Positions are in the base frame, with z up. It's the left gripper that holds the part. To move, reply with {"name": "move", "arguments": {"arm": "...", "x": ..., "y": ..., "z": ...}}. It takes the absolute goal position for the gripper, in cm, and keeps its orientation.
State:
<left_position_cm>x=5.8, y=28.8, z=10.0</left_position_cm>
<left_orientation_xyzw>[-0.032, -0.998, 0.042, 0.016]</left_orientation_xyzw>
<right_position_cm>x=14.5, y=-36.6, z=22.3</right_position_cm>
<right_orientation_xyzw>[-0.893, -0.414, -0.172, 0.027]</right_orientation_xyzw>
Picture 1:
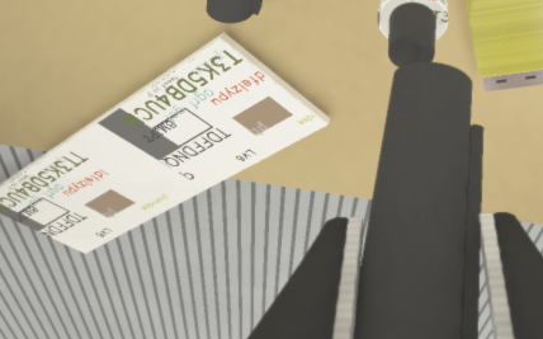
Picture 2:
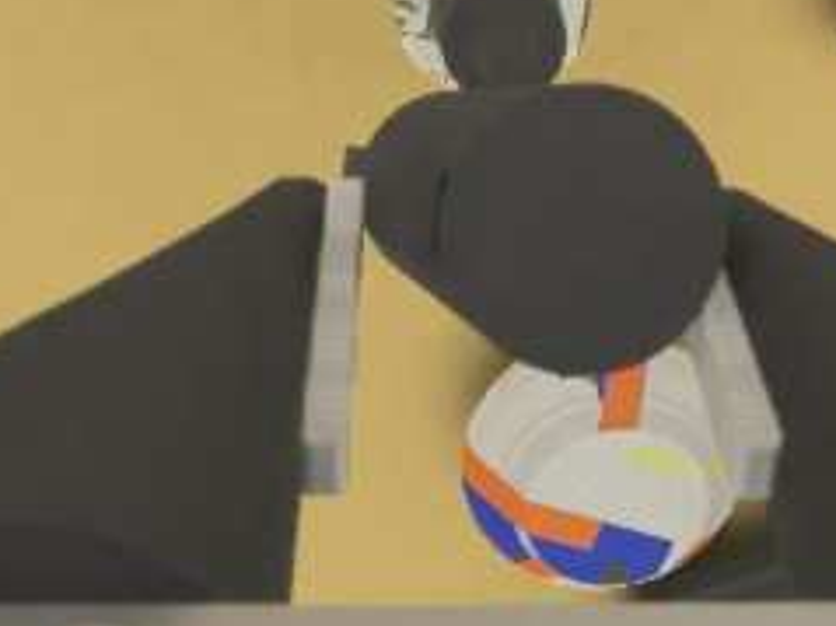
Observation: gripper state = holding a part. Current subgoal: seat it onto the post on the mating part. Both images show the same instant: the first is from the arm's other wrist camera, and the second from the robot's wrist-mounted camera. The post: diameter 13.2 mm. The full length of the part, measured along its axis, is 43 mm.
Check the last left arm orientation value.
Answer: [-0.032, -0.998, 0.042, 0.016]
